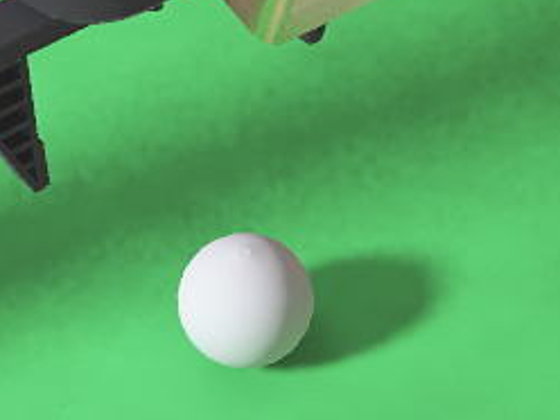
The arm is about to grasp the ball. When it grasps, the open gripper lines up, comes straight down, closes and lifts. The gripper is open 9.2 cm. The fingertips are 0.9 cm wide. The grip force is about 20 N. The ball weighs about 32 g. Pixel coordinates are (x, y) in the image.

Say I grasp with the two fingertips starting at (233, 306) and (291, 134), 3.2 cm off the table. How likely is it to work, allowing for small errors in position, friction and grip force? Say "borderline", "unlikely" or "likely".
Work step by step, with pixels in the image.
Way in: a finger hits the ball at (230, 285).
Answer: unlikely
